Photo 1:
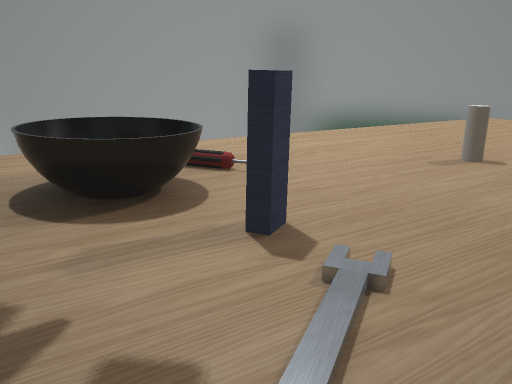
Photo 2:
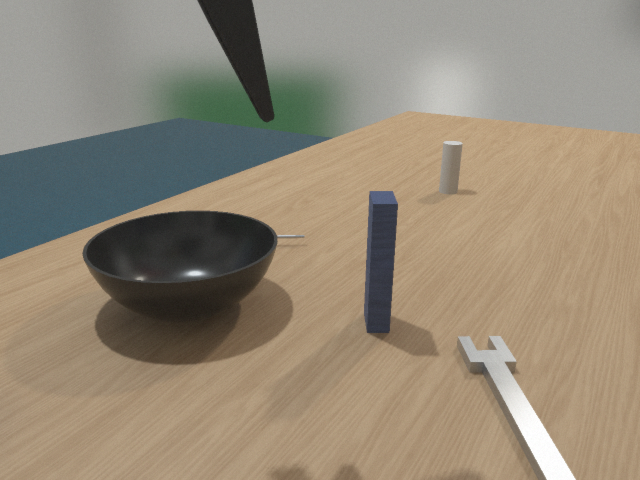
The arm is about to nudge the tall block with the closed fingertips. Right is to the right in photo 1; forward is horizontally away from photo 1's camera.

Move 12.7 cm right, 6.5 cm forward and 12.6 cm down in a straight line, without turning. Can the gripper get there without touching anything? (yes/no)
no
